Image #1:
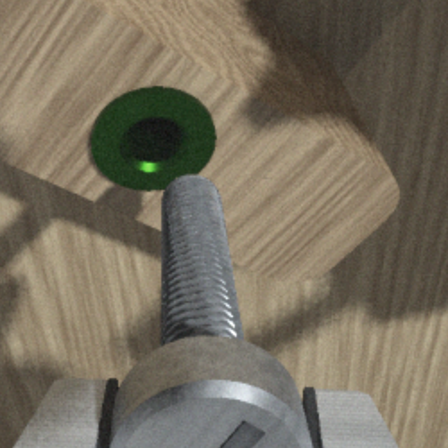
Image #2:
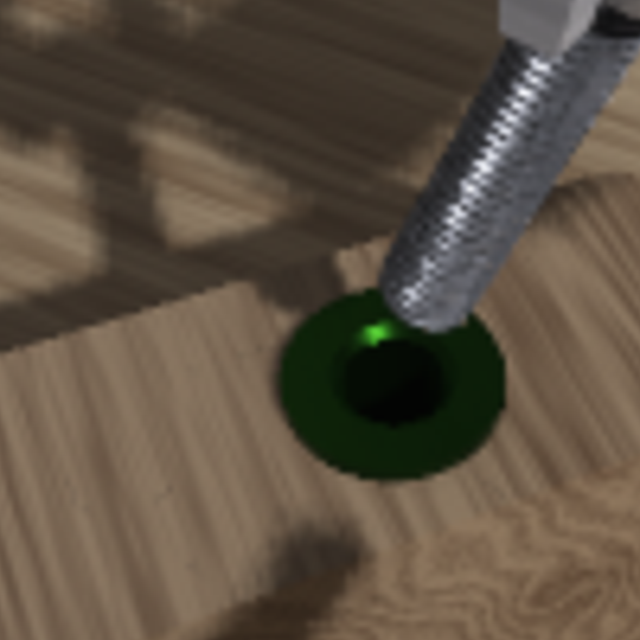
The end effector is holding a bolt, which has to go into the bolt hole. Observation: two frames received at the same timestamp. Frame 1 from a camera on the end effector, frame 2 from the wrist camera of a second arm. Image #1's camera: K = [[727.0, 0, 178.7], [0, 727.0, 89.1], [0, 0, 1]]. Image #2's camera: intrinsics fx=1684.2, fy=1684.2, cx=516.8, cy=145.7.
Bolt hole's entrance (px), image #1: [154, 144]
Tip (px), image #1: [191, 200]
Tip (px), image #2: [425, 288]
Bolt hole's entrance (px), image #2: [393, 374]
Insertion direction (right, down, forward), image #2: [-0.06, 0.70, 0.71]
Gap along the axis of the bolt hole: 22.5 mm
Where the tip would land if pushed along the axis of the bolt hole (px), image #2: [420, 425]
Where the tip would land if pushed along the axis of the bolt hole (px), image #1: [175, 118]
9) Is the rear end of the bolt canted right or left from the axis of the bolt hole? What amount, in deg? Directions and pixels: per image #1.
Left, 3 degrees
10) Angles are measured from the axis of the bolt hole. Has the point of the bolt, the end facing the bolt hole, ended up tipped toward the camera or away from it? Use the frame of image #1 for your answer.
Away from it
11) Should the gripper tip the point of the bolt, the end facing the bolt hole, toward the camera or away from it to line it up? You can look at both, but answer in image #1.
Toward the camera
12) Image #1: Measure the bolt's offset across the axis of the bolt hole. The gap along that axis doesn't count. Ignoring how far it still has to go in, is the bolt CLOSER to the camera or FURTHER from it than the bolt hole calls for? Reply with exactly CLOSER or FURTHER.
CLOSER
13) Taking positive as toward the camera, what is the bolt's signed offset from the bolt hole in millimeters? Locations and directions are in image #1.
+5.3 mm
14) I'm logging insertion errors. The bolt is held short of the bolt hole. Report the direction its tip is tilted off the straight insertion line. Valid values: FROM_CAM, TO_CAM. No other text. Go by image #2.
FROM_CAM
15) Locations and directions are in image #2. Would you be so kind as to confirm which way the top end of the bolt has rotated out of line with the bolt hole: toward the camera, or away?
Toward
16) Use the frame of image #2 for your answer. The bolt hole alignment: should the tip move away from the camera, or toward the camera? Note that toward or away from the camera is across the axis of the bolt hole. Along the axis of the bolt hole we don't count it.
Away
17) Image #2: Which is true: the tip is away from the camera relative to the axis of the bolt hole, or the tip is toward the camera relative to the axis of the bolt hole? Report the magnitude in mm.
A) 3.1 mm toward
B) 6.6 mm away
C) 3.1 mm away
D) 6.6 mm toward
D
